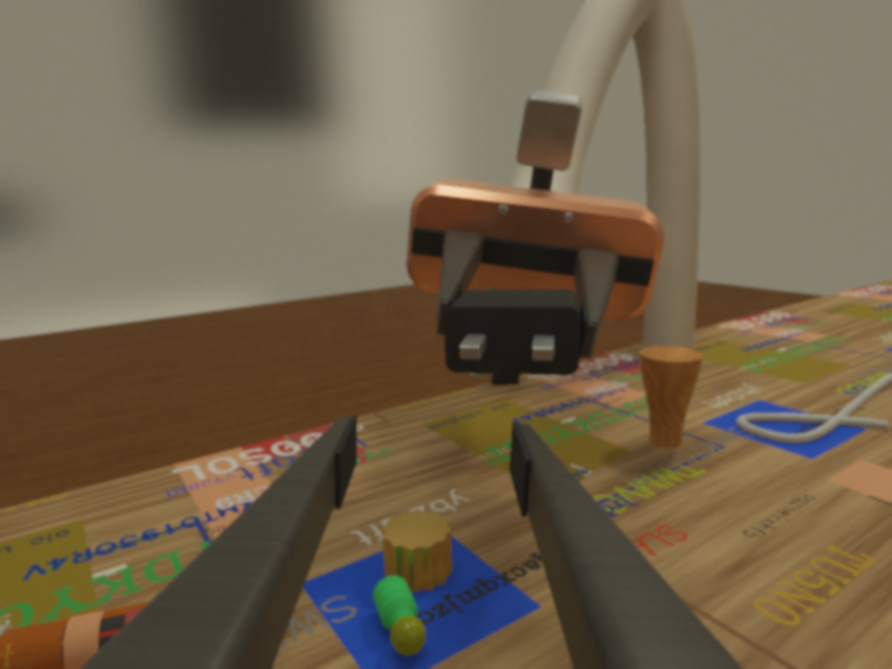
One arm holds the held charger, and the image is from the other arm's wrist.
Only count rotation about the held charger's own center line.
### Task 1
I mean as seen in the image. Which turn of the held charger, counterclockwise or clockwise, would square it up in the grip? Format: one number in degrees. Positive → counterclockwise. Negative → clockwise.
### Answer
-9
